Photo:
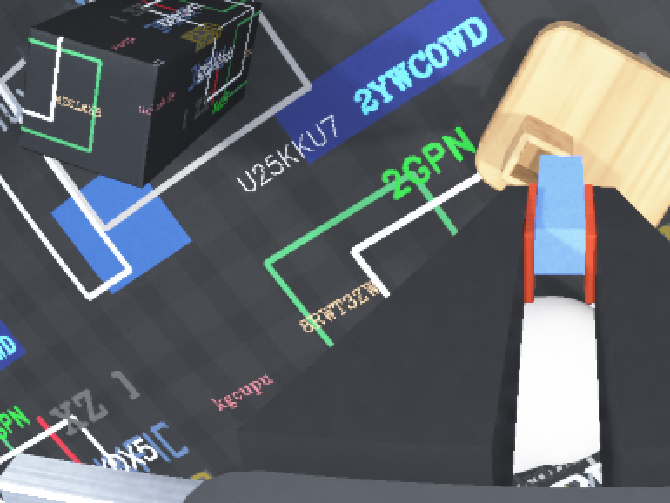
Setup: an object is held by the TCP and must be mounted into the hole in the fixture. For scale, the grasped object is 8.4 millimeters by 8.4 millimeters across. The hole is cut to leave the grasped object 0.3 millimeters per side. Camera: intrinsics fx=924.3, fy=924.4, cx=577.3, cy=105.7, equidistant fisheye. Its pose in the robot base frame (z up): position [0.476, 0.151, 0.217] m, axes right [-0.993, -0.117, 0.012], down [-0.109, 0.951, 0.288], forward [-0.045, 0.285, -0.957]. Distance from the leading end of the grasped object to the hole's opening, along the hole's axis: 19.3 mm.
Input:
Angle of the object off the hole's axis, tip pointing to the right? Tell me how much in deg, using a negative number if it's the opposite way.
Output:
0
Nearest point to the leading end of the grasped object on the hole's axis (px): [533, 201]

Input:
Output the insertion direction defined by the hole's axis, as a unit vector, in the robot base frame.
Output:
[0.00, 0.00, -1.00]
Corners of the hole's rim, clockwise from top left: [528, 142], [563, 160], [544, 193], [509, 176]

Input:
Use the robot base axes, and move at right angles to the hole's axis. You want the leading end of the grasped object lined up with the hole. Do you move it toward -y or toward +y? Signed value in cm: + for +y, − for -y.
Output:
+0.65
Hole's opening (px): [536, 168]
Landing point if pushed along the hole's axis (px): [561, 143]

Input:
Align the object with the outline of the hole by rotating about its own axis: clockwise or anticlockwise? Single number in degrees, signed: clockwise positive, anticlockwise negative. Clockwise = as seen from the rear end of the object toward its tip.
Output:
+27

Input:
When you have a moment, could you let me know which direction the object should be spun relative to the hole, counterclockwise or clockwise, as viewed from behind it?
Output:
Clockwise

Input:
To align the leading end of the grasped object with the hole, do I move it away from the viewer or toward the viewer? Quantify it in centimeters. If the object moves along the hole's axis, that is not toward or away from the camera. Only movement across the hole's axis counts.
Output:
Away, 0.62 cm

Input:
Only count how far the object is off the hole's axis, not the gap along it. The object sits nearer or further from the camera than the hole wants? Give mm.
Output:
Nearer, 6.2 mm.

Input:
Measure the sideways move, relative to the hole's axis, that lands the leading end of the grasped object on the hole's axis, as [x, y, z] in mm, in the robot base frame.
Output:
[4.9, 6.5, 0.0]
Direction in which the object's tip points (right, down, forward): [-0.01, -0.29, 0.96]
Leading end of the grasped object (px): [560, 174]

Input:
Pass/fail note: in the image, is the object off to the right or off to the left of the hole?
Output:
Off to the right

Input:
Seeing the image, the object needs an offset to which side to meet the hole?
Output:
The left

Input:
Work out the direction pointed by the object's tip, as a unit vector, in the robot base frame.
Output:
[0.00, 0.00, -1.00]
